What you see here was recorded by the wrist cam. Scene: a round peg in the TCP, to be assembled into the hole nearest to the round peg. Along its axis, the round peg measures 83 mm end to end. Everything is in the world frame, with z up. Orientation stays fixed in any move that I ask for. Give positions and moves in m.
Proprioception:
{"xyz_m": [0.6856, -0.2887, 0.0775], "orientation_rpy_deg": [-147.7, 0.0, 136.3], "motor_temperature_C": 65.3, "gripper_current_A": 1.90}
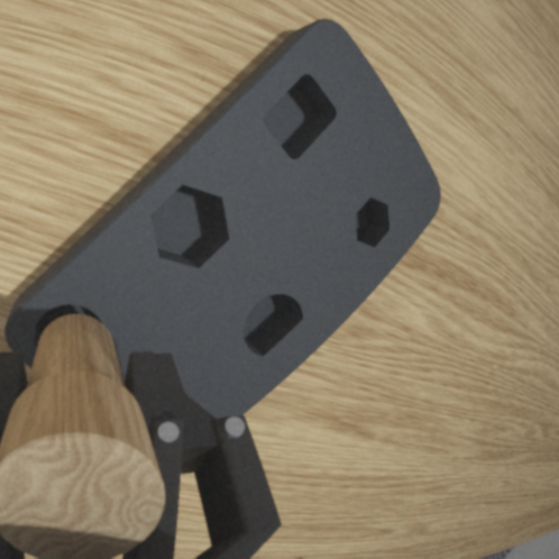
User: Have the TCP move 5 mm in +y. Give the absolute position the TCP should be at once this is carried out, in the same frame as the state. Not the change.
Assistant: [0.6856, -0.2837, 0.0775]
